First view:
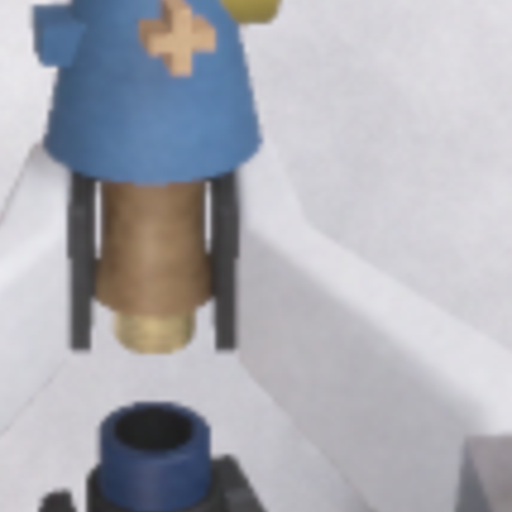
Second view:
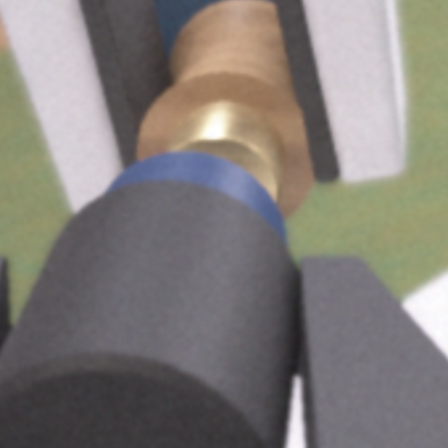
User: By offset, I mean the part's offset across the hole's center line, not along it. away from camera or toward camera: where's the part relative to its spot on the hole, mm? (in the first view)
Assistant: away from camera, 2 mm
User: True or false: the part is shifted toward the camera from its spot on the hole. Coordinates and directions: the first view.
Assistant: False
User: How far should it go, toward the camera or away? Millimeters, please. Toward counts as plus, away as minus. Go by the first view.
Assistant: +2 mm
